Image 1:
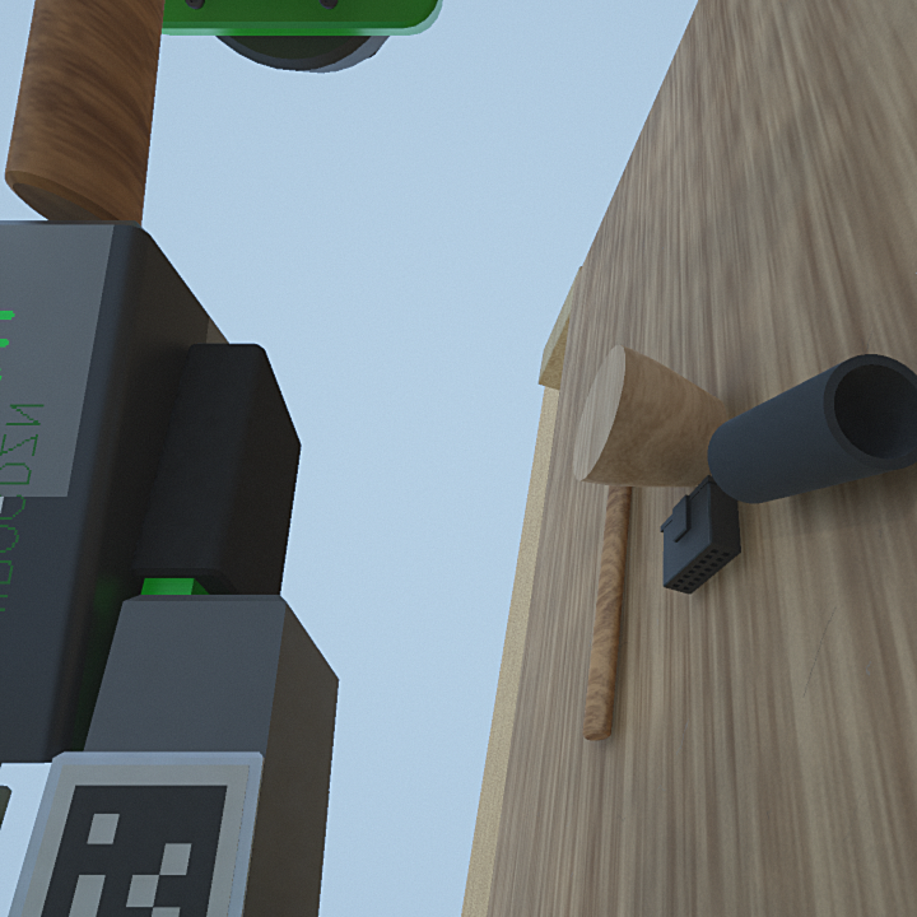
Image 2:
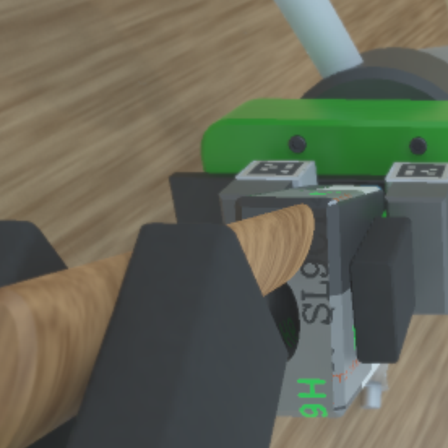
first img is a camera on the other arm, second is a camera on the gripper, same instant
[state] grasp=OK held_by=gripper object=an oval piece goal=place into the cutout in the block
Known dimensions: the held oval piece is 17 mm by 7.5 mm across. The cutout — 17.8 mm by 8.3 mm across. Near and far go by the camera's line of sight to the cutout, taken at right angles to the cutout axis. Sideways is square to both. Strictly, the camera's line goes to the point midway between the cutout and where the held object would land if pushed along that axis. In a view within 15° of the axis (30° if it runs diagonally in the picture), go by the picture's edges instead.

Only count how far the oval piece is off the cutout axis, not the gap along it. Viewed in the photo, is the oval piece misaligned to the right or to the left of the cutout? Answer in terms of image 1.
Left
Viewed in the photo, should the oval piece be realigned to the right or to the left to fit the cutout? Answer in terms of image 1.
Right
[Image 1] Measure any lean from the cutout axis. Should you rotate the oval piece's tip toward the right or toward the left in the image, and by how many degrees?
Toward the left, 2°
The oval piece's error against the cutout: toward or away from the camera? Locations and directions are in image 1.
Toward
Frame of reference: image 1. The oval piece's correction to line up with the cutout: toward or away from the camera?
Away
